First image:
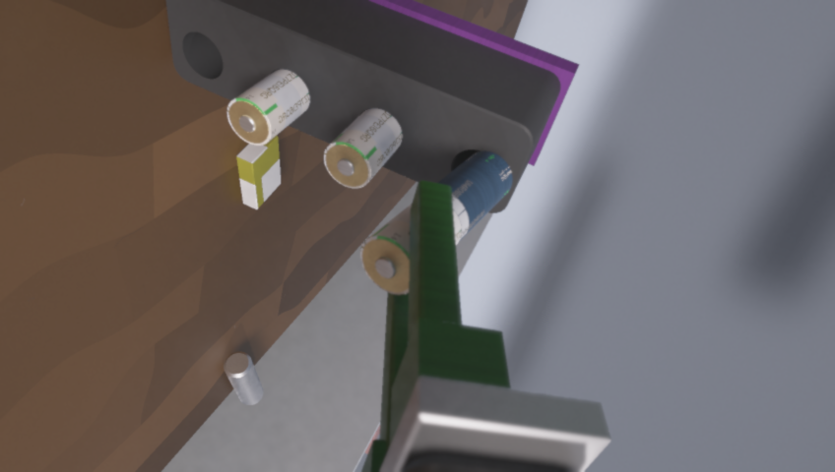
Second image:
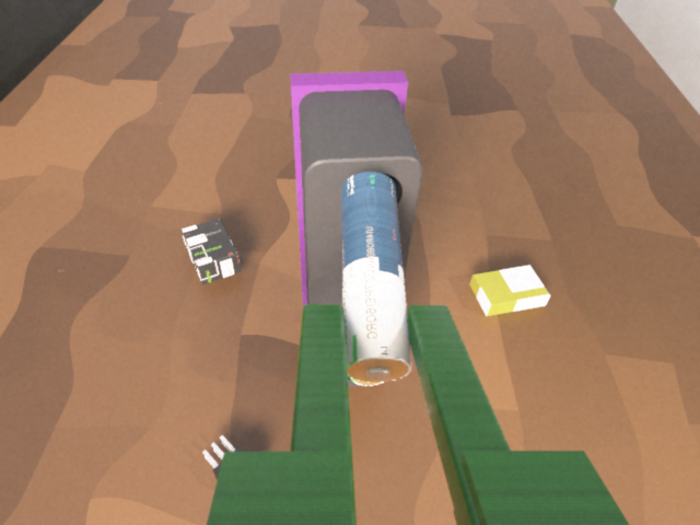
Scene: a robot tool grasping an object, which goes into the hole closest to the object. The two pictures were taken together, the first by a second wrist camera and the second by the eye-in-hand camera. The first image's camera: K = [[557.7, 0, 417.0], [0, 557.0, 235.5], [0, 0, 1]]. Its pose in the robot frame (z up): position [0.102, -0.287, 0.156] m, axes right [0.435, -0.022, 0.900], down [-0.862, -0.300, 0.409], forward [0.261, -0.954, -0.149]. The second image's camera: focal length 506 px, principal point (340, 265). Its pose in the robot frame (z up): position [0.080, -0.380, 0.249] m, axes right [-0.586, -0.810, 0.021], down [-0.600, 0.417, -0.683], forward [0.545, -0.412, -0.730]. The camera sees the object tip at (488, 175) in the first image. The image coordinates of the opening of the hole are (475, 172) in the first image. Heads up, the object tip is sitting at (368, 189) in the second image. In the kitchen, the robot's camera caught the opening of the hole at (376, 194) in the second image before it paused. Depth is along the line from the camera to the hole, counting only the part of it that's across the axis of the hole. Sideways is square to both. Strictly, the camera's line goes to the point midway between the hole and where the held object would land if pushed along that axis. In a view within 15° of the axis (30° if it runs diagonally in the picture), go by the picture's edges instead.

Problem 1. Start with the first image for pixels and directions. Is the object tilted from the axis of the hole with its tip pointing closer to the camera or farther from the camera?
Farther
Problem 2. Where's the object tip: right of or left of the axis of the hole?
Right
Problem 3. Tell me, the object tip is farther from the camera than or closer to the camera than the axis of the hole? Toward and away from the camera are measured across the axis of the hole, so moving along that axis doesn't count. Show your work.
The first image: tip at (488, 175), hole at (475, 172)
The second image: tip at (368, 189), hole at (376, 194)
Let g be the gap along the axis, d the offset away from the first image's camera, and s the offset to the right in the first image
s ≈ 4.6 mm
In the first image it looks -1.6 mm out along the axis: 0.6 g + 0.8 d - 0.02 s = -1.6
In the second image it looks -2.1 mm across the axis (right is positive): 0.92 d + 0.39 s = -2.1
Solving: g = 3.1 mm, d = -4.2 mm
So: Closer
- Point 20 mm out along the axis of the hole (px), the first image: (456, 202)
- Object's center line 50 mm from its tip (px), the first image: (415, 240)
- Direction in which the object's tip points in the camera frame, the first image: [0.51, -0.46, 0.73]
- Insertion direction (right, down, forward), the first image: [0.39, -0.59, 0.70]
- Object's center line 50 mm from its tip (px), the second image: (375, 321)
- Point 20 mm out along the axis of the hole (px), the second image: (385, 233)
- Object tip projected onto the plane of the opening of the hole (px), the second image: (367, 183)
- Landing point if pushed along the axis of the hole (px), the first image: (491, 170)
